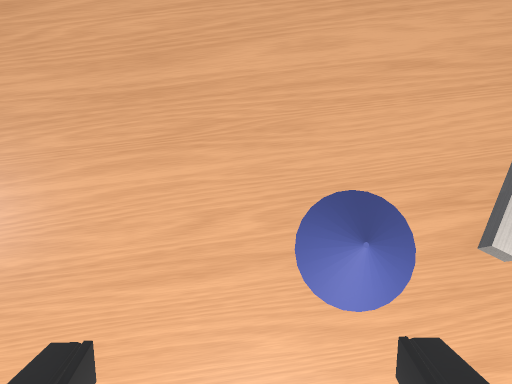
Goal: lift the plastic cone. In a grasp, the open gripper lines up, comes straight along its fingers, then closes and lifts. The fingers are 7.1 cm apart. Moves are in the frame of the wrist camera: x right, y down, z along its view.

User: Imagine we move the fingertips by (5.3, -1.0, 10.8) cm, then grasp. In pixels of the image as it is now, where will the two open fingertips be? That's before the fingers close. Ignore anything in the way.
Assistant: (289, 254) and (441, 253)

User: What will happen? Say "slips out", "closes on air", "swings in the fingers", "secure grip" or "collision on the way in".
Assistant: slips out
